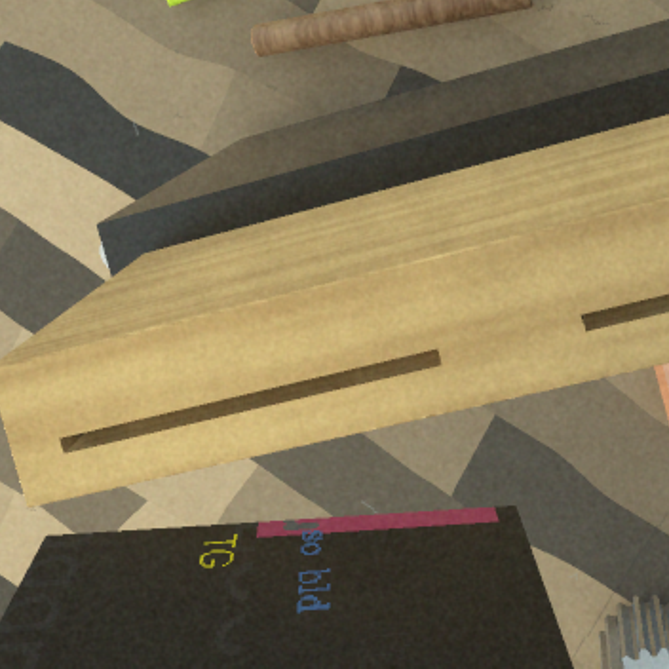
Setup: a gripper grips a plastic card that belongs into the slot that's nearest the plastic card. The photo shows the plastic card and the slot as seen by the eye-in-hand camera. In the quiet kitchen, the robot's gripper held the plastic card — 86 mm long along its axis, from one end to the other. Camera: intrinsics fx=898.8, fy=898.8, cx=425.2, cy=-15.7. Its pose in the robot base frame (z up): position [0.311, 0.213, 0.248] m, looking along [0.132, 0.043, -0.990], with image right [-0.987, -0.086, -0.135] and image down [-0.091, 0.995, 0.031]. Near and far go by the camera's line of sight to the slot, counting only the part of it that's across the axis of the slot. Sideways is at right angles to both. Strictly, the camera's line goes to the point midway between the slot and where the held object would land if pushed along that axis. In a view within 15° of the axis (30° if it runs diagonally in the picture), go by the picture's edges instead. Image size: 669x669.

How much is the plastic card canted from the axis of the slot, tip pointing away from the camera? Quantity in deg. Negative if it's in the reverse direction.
9
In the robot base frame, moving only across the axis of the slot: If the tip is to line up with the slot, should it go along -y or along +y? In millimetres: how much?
-y, 5 mm
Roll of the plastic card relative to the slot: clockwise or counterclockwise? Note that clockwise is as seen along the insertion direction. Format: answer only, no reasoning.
clockwise
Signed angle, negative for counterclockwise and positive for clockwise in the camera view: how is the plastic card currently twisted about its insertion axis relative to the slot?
16°
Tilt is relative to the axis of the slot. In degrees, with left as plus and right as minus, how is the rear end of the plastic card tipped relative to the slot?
-11°
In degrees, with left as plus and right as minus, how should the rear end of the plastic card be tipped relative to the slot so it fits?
+11°
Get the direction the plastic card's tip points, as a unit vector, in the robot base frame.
[0.23, 0.06, -0.97]
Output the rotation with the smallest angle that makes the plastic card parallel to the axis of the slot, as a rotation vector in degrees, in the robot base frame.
[-4, 13, 0]
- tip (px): [287, 523]
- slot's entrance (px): [244, 403]
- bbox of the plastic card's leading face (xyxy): [59, 505, 504, 541]
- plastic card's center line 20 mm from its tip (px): [275, 646]
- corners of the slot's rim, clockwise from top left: [60, 438], [436, 349], [441, 365], [64, 453]
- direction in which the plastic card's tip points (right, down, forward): [-0.10, 0.01, 0.99]
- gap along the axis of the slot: 16 mm
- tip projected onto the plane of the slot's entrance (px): [320, 450]
